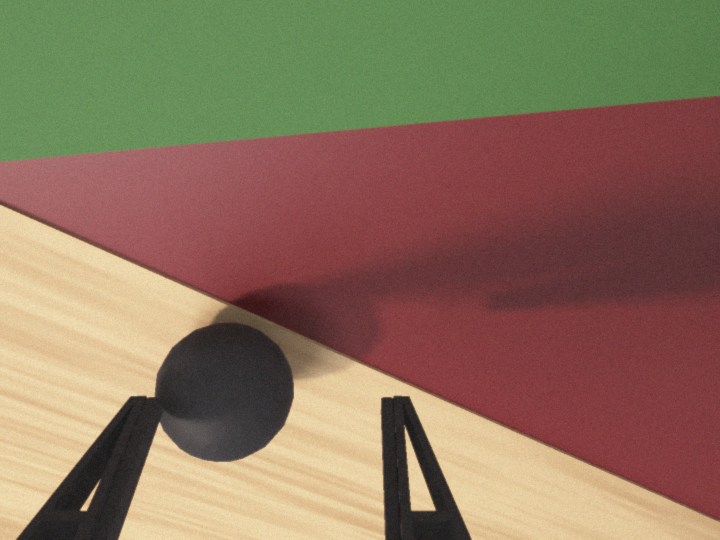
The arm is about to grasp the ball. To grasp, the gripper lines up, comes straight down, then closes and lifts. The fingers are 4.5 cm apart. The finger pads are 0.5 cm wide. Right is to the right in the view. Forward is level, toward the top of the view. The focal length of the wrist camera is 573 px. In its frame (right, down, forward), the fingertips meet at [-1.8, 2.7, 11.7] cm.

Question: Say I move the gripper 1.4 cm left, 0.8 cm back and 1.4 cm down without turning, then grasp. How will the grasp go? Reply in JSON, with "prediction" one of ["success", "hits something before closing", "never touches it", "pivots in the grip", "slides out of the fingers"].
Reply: {"prediction": "success"}

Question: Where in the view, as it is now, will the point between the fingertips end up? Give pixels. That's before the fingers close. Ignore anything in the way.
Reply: [220, 377]
